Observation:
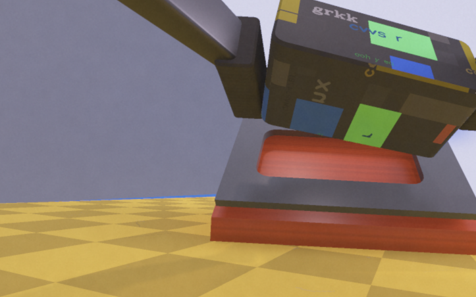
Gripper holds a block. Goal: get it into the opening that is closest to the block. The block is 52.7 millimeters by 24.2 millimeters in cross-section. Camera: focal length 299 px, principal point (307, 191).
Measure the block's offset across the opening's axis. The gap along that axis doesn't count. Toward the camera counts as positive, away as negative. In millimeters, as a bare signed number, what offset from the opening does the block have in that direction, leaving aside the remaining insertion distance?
1
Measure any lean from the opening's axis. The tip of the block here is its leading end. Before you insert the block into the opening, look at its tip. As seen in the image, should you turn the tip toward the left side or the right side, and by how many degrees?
The right side, 12.1 degrees
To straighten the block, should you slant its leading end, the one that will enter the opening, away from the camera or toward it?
toward
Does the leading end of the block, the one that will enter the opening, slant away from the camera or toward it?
away
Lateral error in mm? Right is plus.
2 mm
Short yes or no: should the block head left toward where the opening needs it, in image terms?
Yes
